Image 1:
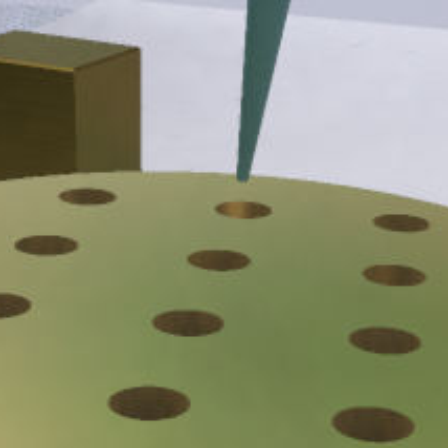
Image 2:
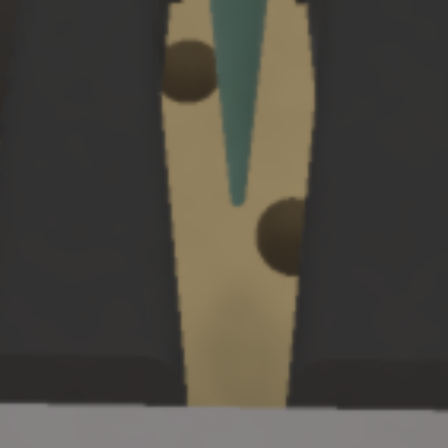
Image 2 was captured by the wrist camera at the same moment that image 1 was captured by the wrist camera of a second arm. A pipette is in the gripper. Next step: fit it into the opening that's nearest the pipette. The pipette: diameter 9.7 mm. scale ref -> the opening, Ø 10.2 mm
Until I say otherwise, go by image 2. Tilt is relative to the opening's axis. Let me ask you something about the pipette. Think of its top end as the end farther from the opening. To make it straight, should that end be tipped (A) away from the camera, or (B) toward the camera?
B
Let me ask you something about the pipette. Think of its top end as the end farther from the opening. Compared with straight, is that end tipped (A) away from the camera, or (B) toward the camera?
A
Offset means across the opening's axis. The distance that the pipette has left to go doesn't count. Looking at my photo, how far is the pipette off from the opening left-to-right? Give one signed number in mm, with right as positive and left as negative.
-7 mm
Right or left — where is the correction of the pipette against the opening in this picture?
Right
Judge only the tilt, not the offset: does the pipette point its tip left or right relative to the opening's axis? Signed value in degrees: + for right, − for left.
-1
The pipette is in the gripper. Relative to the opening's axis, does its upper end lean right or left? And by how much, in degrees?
1° right
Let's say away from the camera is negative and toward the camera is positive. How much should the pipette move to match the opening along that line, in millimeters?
-2 mm
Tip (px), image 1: [242, 179]
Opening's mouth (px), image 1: [218, 260]
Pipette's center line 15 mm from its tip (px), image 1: [256, 85]
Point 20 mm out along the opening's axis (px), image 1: [222, 131]
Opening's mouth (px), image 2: [294, 236]
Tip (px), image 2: [237, 199]
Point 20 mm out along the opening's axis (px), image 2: [294, 142]
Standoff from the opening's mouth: 11 mm
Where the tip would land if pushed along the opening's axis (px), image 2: [238, 250]
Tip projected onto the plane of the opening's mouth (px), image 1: [239, 247]
